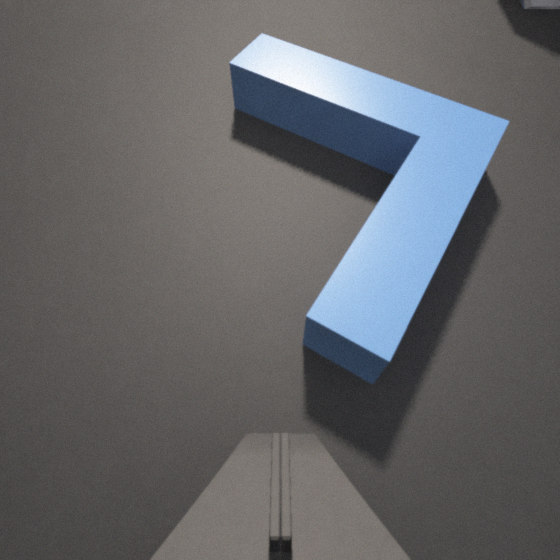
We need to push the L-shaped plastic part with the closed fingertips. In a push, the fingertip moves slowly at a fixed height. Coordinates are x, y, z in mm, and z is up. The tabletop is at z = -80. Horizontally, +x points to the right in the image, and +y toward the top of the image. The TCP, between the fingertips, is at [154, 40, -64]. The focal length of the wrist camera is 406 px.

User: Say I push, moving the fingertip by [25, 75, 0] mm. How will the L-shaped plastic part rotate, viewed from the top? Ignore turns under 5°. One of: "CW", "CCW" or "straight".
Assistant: straight
